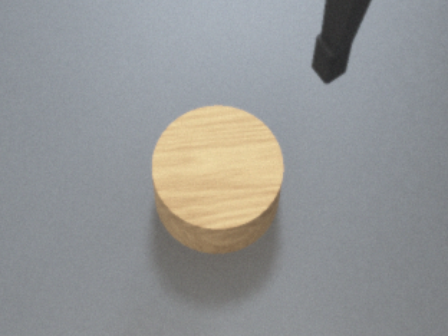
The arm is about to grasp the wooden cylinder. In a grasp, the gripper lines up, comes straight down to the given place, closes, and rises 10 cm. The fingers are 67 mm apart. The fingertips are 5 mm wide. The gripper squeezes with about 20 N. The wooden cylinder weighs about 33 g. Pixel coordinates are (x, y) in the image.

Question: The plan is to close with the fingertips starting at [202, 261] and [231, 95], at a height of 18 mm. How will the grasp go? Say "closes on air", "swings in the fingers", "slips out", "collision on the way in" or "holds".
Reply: holds
